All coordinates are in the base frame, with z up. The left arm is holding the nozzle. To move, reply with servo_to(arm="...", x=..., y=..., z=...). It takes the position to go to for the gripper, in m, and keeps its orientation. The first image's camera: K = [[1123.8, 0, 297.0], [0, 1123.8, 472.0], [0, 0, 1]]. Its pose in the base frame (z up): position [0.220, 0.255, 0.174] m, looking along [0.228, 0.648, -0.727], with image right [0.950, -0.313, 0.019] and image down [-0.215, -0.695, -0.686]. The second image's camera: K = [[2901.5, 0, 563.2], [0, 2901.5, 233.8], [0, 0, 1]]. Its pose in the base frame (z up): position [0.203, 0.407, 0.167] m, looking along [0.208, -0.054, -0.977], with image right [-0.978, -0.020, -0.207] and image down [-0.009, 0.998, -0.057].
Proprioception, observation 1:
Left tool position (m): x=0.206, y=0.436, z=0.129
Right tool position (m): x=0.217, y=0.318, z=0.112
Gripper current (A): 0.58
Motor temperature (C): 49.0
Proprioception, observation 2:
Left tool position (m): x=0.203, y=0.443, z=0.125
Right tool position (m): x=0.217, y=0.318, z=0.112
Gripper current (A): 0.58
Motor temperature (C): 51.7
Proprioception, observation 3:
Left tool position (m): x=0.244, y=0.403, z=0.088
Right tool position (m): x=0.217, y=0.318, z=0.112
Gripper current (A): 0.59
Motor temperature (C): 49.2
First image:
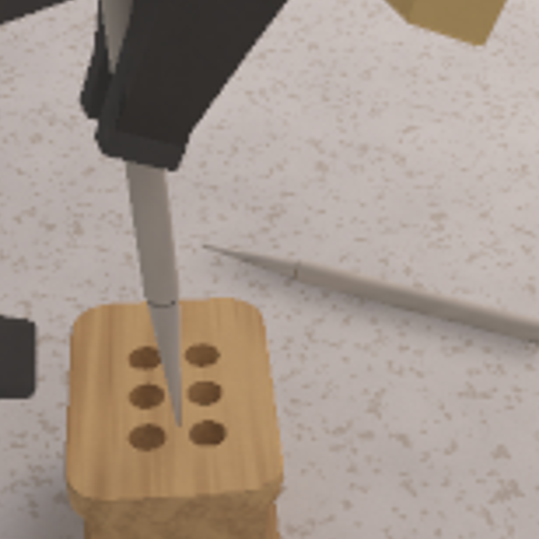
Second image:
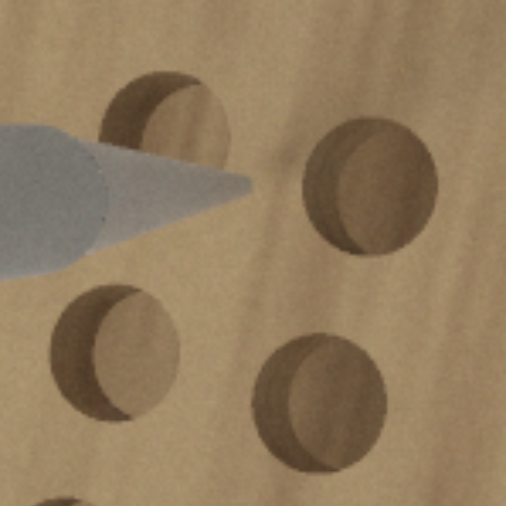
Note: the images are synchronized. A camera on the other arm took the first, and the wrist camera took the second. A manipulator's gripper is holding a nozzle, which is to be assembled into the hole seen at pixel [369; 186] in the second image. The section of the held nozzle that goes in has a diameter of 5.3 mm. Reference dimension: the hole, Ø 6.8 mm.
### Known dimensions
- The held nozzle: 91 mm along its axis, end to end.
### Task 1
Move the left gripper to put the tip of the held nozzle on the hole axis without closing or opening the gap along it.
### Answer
servo_to(arm="left", x=0.238, y=0.403, z=0.088)
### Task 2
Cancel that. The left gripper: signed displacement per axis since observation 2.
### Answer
x=0.041, y=-0.040, z=-0.037
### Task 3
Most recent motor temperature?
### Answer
49.2 C
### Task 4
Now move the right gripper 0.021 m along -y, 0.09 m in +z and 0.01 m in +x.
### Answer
servo_to(arm="right", x=0.227, y=0.297, z=0.202)
